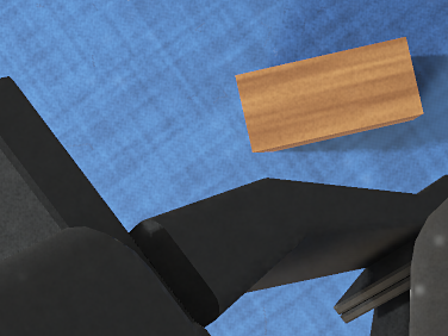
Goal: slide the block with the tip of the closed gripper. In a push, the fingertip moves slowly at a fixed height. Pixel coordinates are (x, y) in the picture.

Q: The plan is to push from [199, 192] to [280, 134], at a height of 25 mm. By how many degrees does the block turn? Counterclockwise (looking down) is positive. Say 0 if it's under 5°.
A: 0
